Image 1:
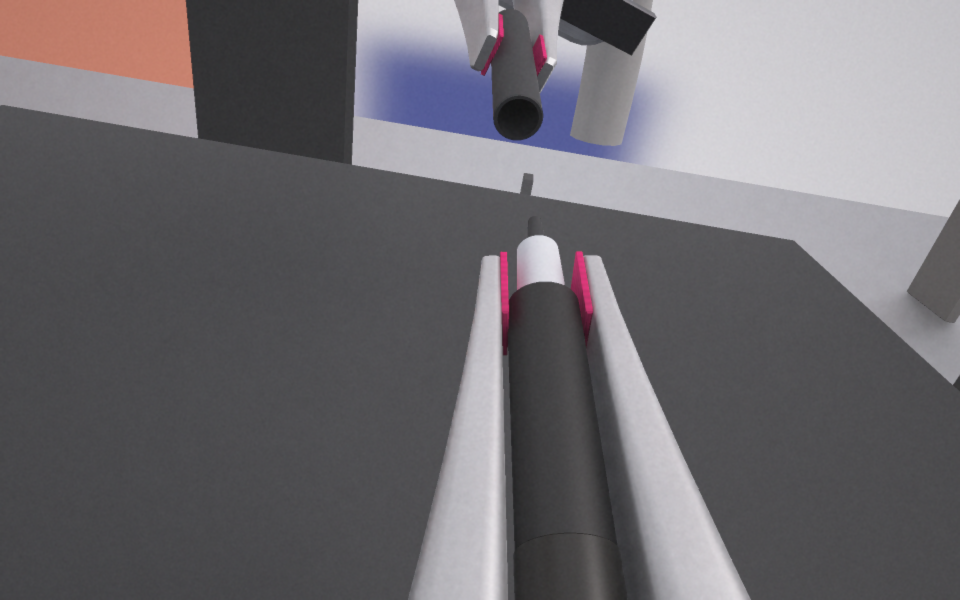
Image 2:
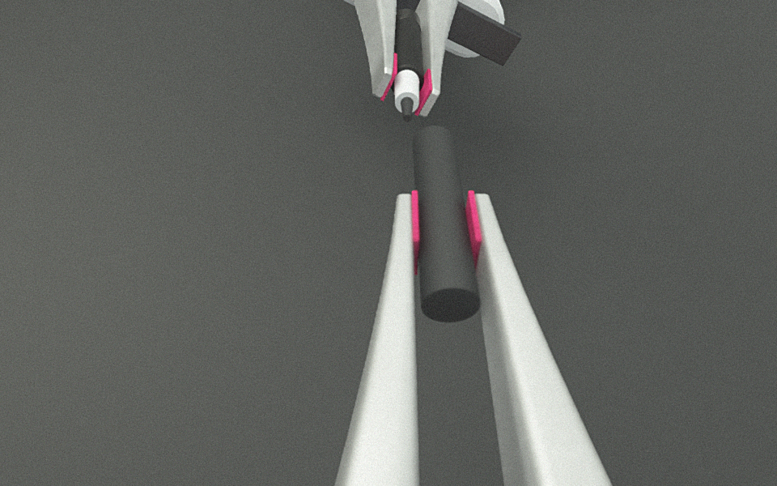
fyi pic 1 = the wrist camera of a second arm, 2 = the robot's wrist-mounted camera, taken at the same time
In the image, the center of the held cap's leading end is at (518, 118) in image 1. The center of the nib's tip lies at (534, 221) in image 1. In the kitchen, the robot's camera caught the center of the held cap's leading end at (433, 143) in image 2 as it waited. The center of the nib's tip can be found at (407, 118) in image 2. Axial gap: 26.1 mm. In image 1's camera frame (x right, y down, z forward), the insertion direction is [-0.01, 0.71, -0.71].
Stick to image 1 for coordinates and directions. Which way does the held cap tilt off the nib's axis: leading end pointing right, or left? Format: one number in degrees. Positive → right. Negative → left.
0.6
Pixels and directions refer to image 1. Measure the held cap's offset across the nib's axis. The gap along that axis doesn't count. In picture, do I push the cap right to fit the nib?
Yes
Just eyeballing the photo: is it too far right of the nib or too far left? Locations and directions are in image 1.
It's too far left.
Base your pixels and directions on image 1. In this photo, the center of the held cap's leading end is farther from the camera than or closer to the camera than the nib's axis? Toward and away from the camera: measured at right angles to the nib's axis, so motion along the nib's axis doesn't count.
closer
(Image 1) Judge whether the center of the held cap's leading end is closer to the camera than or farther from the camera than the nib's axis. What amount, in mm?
11 mm closer
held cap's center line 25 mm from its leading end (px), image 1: (513, 73)
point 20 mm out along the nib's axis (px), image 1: (529, 170)
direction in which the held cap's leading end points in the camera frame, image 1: [0.00, 0.71, -0.70]
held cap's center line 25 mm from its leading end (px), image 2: (439, 202)
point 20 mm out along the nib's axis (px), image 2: (407, 153)
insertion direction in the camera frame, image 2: [0.02, -0.73, 0.69]
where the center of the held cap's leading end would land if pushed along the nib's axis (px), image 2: (429, 96)
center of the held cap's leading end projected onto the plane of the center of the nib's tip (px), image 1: (523, 180)
